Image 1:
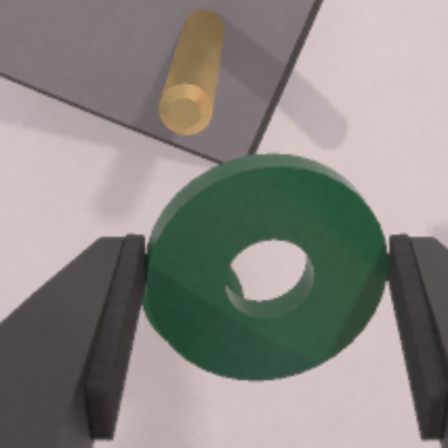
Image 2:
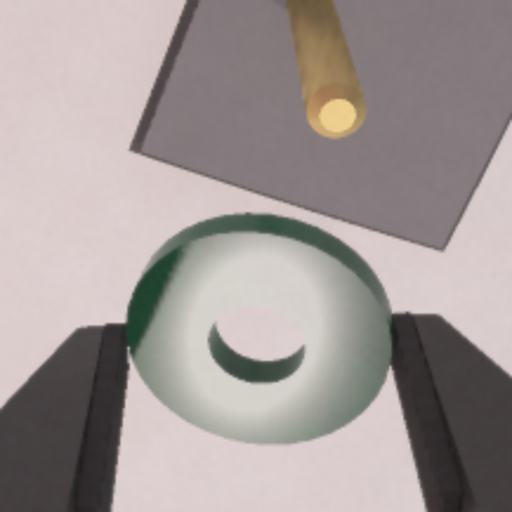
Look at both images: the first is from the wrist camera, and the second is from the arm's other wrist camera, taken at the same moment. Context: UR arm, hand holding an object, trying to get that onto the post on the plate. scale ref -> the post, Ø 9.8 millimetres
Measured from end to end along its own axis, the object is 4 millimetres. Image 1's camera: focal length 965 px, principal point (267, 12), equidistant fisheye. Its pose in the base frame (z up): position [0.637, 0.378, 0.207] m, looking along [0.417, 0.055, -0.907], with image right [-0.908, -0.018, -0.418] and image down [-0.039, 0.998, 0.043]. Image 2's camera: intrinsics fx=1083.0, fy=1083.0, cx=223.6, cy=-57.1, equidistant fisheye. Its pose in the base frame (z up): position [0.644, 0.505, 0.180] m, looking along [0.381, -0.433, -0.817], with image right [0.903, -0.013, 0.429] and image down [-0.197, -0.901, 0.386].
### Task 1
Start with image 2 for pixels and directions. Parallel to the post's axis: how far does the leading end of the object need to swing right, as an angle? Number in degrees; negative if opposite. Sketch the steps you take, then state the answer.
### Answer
Leading end at (262, 323)
10 mm back along its center line: (248, 377)
If it were straight, that would be at (265, 376)
The difference has a component of 17.1 px left
At about 9.51 px/mm, that's 17.1 / 9.51 = 1.8 mm
Its rear end leans asin(1.8 / 10) = 10° that way, so its leading end points right
=> -10
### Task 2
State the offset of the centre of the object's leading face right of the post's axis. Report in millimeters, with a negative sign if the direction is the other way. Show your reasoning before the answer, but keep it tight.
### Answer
Leading end at (262, 323), post at (337, 115)
Gap along the axis ≈ 56.0 mm
Pushed straight on, it lands at (250, 121)
Its miss has a component of 87.4 px left
Scale that way ≈ 6.27 px/mm
Offset = 87.4 / 6.27 = 13.9 mm
=> -13.9
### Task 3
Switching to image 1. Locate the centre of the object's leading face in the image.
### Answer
(263, 263)
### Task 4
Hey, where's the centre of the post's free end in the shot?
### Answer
(184, 113)
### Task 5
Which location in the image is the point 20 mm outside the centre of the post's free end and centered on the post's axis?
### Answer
(175, 156)
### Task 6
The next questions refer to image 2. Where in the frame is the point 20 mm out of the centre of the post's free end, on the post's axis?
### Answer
(351, 172)
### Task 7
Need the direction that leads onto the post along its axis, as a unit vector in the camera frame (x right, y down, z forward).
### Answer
[0.00, -0.26, 0.97]
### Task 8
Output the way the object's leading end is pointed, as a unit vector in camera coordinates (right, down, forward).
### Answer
[0.18, -0.27, 0.95]
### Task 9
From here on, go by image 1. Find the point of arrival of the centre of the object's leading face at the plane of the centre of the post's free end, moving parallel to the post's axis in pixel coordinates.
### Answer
(263, 111)
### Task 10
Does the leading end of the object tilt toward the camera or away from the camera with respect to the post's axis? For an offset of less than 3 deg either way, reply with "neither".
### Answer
neither
